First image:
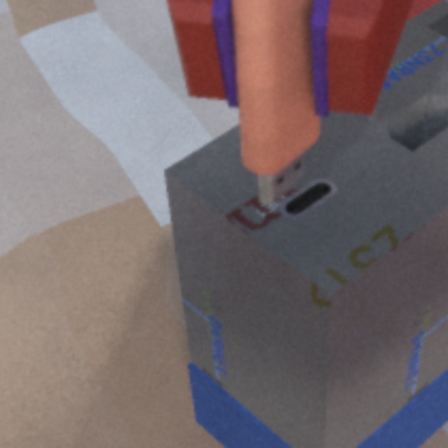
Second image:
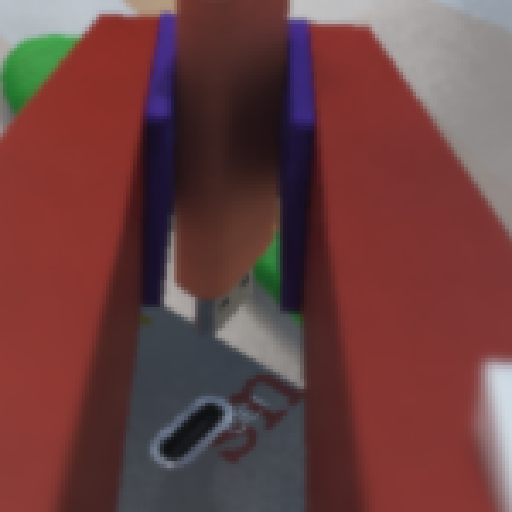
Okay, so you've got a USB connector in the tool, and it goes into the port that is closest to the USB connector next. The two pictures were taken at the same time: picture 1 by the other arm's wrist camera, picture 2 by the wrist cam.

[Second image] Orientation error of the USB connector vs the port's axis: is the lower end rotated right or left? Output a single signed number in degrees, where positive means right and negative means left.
0.2
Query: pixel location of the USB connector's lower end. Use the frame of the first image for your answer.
(282,187)
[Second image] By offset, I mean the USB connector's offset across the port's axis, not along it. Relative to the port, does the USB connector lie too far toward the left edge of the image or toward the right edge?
It lies too far toward the right edge.
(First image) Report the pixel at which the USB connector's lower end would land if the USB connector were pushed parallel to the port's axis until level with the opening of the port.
(282,234)
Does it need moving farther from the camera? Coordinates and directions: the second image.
No.
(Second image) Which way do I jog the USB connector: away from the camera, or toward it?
toward
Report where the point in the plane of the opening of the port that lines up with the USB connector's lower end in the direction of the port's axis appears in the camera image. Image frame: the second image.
(220,371)
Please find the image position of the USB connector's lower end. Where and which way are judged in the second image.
(222,311)
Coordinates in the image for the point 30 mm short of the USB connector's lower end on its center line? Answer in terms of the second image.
(232,62)
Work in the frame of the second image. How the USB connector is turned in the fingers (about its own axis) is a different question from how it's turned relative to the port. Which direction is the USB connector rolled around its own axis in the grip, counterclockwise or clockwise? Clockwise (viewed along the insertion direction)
Clockwise
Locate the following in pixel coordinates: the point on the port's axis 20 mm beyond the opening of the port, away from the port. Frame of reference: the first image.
(309,86)
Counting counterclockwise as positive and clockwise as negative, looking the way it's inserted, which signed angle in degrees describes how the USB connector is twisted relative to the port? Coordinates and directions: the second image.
5.7°
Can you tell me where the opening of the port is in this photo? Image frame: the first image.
(308,198)
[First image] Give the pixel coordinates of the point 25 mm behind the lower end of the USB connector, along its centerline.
(279,29)
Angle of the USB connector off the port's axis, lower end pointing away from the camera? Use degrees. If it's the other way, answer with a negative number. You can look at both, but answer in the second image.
-1.1
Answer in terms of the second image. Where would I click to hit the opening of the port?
(192,431)
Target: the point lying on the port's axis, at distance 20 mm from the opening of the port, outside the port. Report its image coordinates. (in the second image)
(195,289)
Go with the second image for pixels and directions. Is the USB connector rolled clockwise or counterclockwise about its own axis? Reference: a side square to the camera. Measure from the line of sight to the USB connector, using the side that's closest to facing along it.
Clockwise
